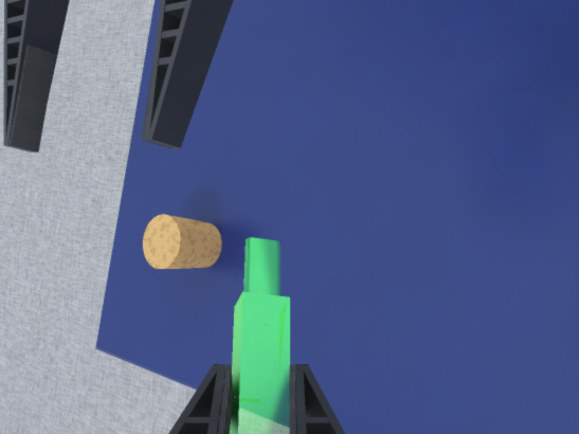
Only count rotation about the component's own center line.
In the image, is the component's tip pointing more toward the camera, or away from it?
Away
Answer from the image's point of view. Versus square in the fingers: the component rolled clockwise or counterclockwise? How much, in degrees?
Clockwise, 16°
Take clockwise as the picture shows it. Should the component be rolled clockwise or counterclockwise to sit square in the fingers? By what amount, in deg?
Counterclockwise, 16°
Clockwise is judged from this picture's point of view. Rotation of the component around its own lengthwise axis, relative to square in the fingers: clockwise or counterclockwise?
Clockwise
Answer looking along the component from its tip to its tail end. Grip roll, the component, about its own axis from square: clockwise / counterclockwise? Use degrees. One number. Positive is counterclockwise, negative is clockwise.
16
